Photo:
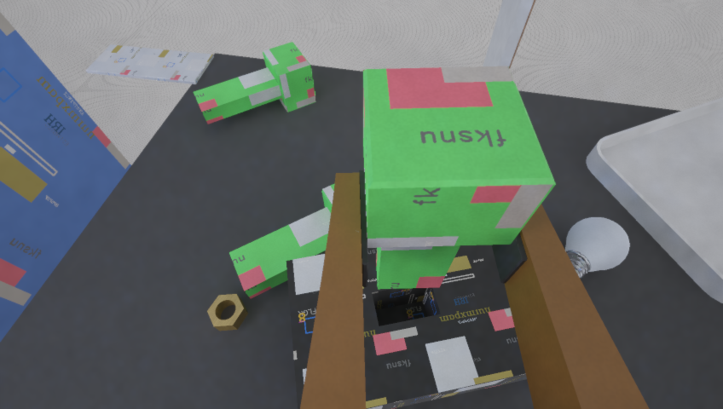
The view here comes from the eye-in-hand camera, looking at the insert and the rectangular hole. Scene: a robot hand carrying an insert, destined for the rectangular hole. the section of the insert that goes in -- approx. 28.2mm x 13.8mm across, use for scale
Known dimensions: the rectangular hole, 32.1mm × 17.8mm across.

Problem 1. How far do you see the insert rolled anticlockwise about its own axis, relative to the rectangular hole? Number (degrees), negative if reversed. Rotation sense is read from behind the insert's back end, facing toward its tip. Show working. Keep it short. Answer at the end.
Across its tip, its midline runs from (376, 274) to (437, 273)
Matched to the rectangular hole, that would run from (377, 279) to (436, 268)
So it's rolled about 9° clockwise
Final answer: -9
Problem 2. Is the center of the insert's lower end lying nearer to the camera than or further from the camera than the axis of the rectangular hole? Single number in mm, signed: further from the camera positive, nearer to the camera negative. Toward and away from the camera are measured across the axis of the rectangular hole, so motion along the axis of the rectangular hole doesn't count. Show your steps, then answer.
Tip at (407, 273), rectangular hole at (405, 303)
Gap along the axis ≈ 26.4 mm
Pushed straight in, it lands at (402, 293)
Its miss has a component of 8.3 px further from the camera
Scale that way ≈ 1.85 px/mm
Offset = 8.3 / 1.85 = 4.5 mm
Final answer: +4.5
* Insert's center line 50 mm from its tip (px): (421, 218)
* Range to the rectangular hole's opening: 19.4 cm
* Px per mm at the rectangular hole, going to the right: 2.0
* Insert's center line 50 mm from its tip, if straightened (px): (420, 217)
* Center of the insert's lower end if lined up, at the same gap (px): (410, 284)
